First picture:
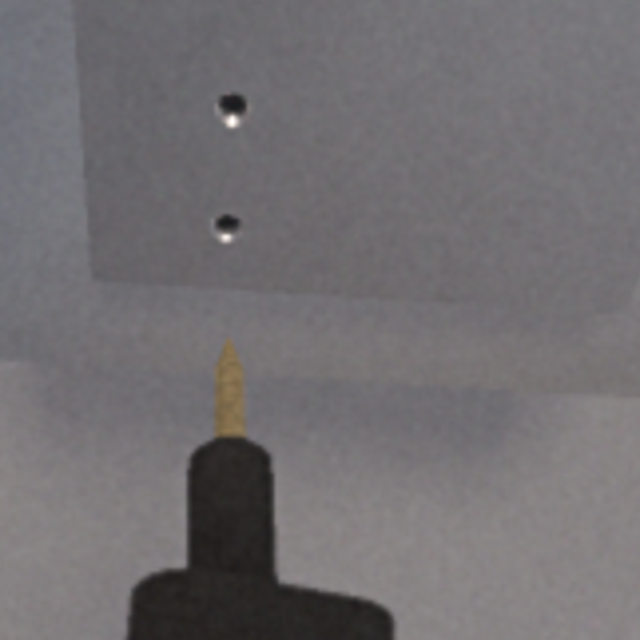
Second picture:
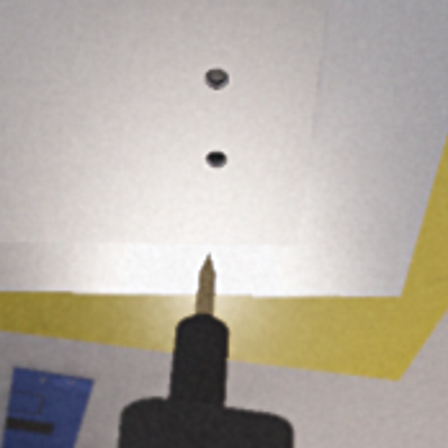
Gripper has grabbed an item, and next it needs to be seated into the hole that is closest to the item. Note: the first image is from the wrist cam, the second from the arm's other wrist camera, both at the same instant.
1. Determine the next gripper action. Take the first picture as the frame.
Swing the item's tail end 3° to the left, pivoting on its tip. Shift the item 0.8 mm to the left and 3.1 mm away from the viewer. Then guide it straight in.
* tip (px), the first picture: [228, 339]
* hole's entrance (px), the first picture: [233, 109]
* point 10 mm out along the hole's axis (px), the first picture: [230, 157]
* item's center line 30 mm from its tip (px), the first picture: [232, 567]
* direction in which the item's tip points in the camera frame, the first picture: [-0.05, -0.82, 0.56]
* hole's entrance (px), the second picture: [216, 78]
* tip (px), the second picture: [209, 253]
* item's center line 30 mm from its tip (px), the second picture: [197, 396]
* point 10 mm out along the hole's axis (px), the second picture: [216, 110]
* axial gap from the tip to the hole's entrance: 44.9 mm
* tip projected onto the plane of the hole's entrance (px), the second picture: [213, 91]
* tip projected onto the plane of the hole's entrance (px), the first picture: [239, 89]
